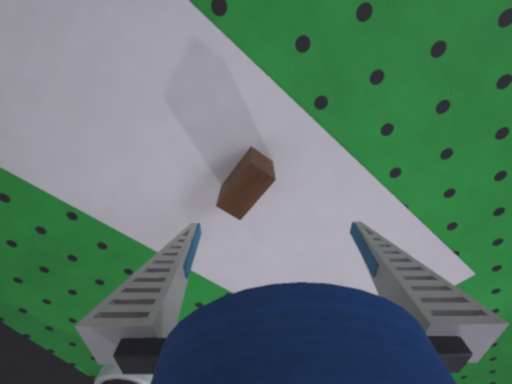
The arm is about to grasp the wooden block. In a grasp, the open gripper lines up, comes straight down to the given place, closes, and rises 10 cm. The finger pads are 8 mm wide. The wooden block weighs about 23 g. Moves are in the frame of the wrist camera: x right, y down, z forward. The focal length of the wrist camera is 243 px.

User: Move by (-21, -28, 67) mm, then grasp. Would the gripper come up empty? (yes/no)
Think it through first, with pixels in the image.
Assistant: Open fingertips: (193, 182) and (293, 181)
Their height above the table: 15 mm
Way in: clear.
The fingers overlap it by 21 mm from their tips.
Width at the pads: 35 mm
Once gripped, the pads press on it about 10° from head-on.
Weight: about 23 g
Center of mass: (245, 182), 0 mm horizontally from the middle of where it's gripped
The pads can hold that.
Answer: no
